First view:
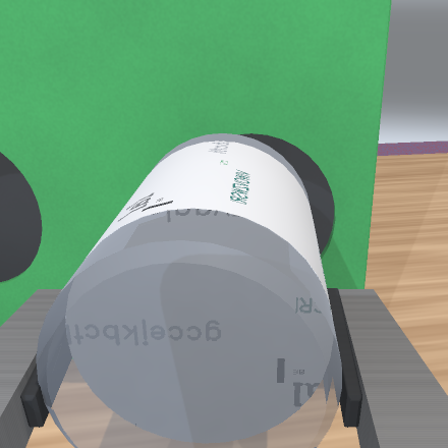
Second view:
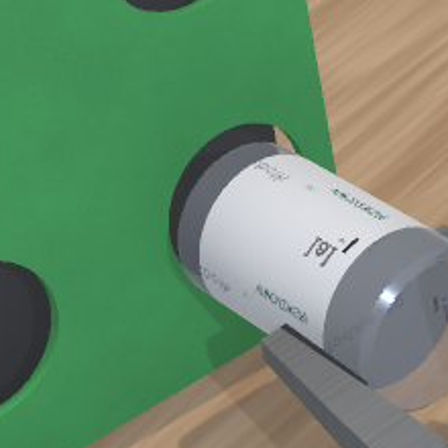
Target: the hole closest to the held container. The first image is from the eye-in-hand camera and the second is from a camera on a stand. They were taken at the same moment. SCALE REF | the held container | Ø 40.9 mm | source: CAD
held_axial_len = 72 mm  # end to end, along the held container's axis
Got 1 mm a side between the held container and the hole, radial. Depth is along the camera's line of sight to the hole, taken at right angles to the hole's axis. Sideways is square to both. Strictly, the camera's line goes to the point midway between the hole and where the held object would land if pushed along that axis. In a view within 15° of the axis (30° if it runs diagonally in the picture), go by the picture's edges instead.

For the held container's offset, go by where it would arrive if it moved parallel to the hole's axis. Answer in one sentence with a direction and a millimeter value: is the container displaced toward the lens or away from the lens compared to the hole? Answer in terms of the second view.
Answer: It is displaced 6.0 mm toward the lens.

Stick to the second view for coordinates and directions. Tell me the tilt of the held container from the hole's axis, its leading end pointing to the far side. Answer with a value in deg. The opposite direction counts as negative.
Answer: -1

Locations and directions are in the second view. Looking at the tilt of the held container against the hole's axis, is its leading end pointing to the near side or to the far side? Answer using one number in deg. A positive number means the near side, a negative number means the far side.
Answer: 1
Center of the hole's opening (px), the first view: (251, 219)
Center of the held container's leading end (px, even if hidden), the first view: (225, 218)
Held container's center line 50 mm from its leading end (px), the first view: (204, 314)
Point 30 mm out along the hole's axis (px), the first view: (245, 262)
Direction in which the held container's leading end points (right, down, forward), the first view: [0.03, -0.45, 0.89]
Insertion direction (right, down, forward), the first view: [0.04, -0.44, 0.90]
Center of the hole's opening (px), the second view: (239, 203)
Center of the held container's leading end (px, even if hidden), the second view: (241, 217)
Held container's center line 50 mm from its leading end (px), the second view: (371, 296)
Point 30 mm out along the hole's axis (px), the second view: (311, 247)
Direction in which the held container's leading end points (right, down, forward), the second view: [-0.67, -0.42, 0.61]
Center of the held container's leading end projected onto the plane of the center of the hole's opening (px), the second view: (218, 203)
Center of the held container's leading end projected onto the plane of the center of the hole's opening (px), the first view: (228, 207)

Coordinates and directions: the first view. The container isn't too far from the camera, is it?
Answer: No, it isn't.

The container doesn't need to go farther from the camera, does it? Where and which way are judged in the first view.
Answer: Yes, it does.

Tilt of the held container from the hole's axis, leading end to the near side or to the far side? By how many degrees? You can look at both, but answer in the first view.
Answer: 0°
